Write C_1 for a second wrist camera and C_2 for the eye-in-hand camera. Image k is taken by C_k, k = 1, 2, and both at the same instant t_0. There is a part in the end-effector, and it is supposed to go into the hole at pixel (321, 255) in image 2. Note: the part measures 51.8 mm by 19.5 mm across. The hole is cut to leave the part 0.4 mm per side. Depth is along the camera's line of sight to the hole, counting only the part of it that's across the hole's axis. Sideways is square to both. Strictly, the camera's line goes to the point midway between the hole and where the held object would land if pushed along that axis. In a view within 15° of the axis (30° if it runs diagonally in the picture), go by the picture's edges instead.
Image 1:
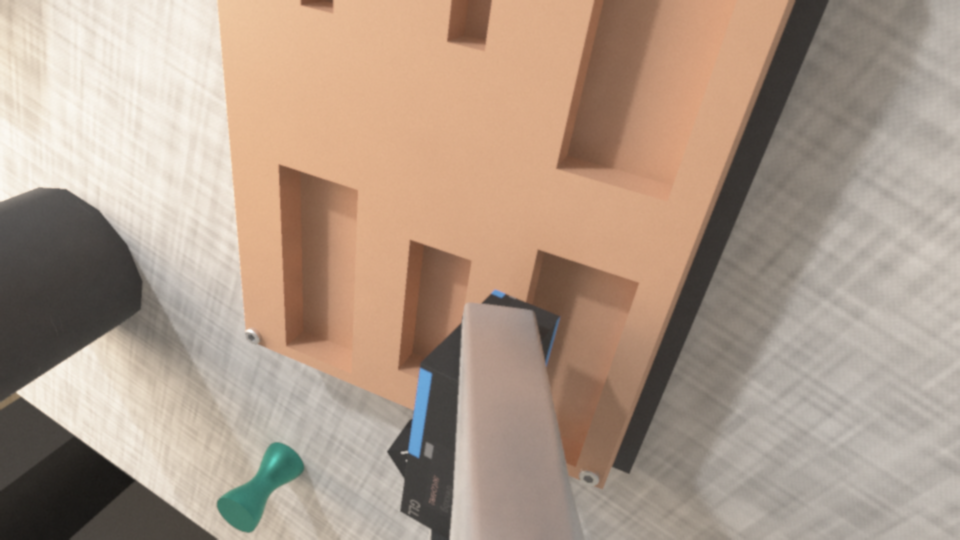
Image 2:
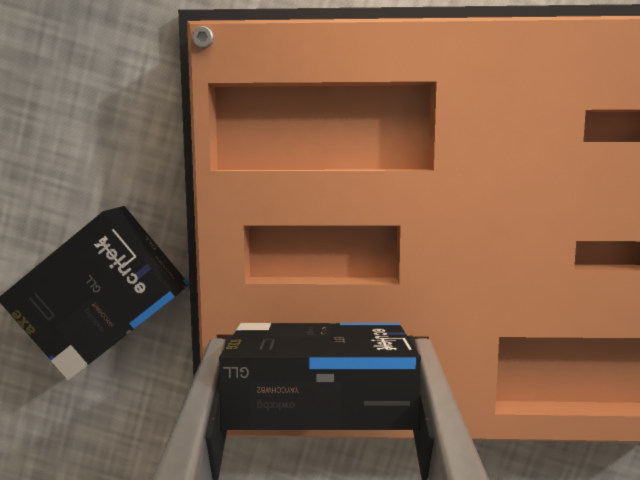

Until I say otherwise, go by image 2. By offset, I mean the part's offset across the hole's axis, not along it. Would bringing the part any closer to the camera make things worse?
No

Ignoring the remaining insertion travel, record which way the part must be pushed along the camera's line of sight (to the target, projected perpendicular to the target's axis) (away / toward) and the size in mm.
Toward, 30.3 mm

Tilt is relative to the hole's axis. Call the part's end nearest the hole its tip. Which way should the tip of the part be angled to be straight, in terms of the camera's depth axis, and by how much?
Toward the camera, 5°

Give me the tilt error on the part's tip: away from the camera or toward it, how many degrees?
Away from the camera, 5°

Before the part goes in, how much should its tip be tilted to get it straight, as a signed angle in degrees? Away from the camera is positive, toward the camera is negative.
-5°
